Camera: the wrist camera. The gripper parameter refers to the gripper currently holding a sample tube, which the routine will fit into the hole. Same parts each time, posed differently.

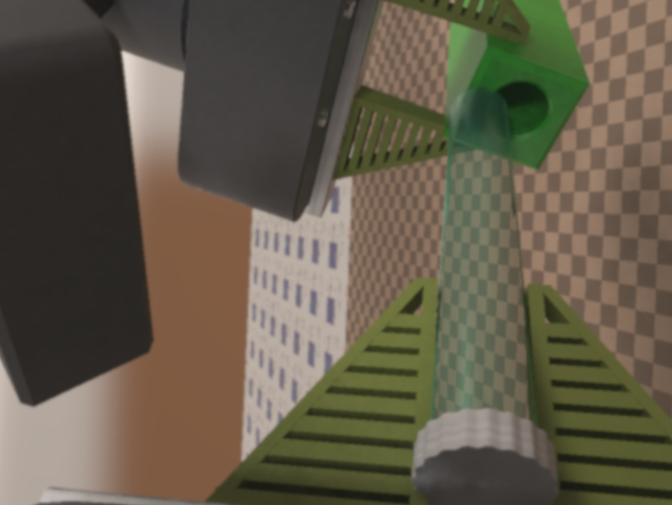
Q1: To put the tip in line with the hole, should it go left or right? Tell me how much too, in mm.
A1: 11.4 mm right

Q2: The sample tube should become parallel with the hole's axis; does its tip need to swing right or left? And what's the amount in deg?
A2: 1° left
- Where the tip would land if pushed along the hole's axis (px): (478, 111)

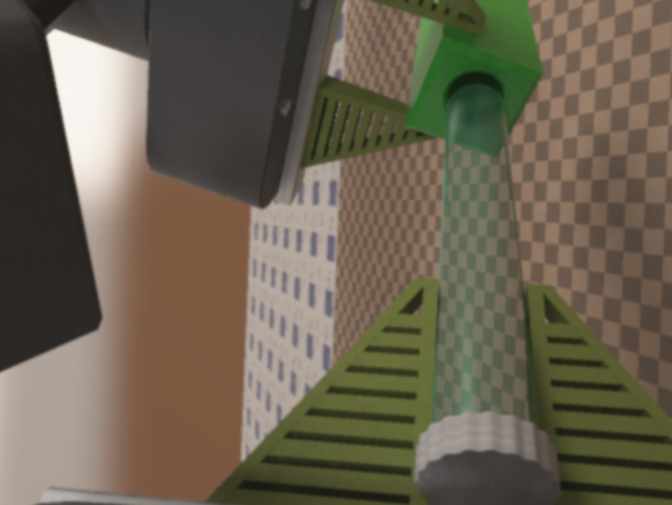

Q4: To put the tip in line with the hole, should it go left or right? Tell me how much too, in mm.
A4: 0.0 mm

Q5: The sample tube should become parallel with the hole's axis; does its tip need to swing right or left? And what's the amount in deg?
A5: 0°

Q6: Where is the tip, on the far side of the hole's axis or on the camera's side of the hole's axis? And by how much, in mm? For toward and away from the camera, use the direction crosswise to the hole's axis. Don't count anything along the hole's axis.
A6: 0.0 mm
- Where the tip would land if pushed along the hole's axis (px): (475, 99)

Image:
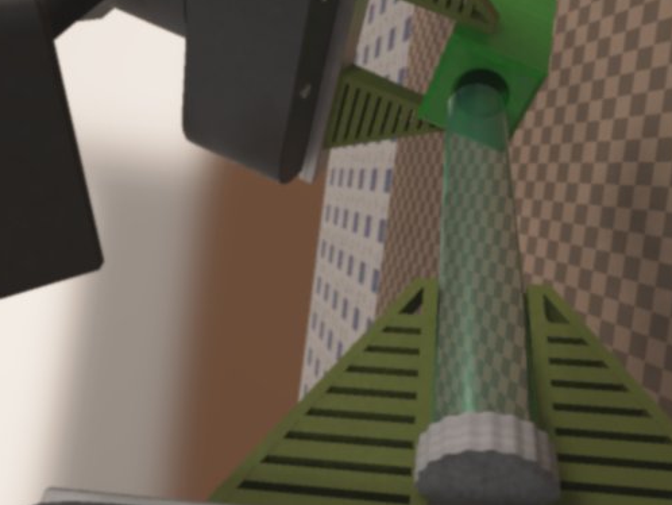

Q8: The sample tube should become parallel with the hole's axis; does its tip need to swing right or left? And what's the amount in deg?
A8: 8° right

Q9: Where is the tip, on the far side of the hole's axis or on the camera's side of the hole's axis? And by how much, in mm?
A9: 2.9 mm to the camera's side
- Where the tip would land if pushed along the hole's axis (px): (481, 86)
